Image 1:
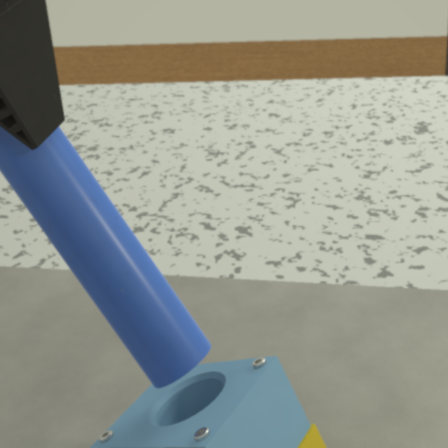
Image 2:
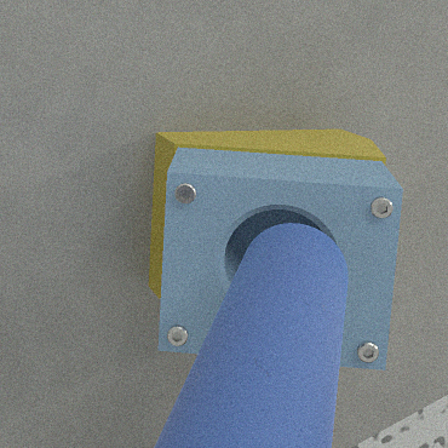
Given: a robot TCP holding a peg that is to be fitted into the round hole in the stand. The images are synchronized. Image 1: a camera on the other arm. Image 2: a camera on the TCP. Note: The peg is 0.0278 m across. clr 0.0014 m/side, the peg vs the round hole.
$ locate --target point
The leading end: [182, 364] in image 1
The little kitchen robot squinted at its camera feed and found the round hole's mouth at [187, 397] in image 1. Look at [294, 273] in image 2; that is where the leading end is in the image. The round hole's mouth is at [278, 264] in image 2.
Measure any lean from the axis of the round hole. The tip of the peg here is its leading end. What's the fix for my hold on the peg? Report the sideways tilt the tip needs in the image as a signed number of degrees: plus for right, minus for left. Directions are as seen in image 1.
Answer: -7°
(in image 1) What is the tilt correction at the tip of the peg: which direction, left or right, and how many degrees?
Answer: Left, 7°
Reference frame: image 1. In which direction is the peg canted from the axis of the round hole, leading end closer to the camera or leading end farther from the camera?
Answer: closer
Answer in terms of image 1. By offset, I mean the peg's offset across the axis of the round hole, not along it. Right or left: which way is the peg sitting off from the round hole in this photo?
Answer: right
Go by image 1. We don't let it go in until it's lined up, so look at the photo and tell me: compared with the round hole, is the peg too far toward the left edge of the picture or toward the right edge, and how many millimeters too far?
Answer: Toward the right edge, 4 mm
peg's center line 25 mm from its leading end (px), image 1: [147, 315]
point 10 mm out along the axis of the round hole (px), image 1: [176, 377]
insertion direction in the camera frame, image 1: [0.41, 0.89, 0.18]
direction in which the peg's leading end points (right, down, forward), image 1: [0.55, 0.83, 0.11]
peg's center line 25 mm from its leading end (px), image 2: [283, 313]
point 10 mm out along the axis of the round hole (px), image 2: [279, 276]
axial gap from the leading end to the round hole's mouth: 14 mm
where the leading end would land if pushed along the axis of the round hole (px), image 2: [291, 256]
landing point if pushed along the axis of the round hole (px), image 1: [197, 393]
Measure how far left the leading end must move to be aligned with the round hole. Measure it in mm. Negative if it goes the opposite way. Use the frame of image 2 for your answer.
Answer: +4
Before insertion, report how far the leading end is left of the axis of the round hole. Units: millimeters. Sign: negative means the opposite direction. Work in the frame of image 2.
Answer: -4
